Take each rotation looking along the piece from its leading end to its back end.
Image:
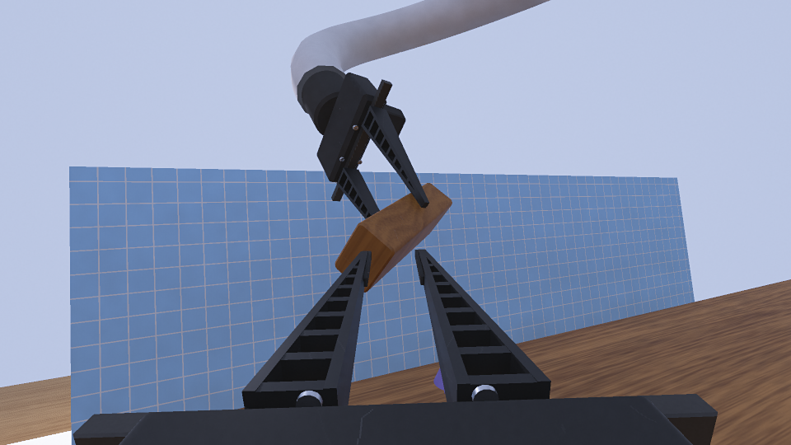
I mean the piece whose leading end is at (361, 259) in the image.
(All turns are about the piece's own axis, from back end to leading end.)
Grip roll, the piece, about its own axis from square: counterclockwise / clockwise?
Clockwise

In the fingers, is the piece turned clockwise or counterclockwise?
Clockwise

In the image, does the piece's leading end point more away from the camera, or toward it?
Toward
